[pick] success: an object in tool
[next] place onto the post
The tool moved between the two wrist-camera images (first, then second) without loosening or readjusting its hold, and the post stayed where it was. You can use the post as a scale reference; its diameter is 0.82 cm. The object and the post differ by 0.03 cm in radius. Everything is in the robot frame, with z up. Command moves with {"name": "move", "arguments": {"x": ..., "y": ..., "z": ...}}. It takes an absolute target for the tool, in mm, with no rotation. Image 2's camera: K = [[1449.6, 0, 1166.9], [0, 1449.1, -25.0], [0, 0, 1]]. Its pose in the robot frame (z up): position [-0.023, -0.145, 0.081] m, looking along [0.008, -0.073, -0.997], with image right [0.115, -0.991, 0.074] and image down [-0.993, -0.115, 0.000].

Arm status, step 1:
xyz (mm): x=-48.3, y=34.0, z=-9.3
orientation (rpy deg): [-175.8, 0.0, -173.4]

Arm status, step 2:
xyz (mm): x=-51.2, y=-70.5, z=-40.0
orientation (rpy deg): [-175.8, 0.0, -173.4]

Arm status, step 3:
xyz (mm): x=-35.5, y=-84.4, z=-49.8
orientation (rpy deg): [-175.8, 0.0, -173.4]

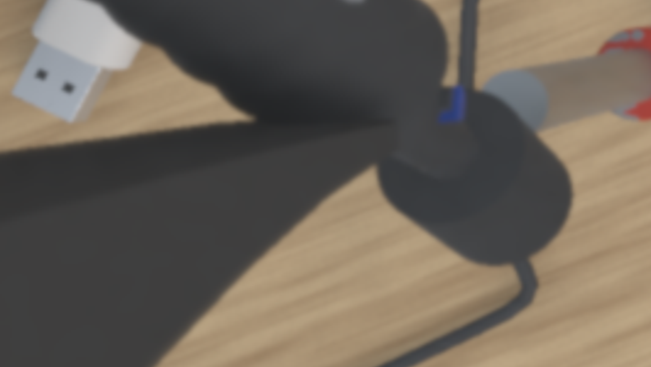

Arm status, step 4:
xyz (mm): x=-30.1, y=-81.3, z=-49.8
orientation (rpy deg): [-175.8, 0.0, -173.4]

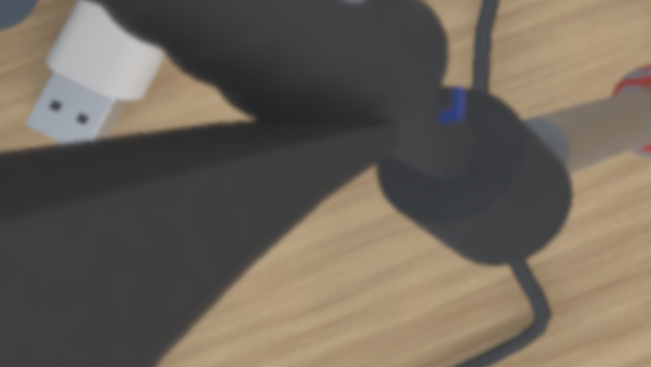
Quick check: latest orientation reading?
[-175.8, 0.0, -173.4]
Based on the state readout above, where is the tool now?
x=-30.1, y=-81.3, z=-49.8
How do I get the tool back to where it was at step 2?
{"name": "move", "arguments": {"x": -51.2, "y": -70.5, "z": -40.0}}
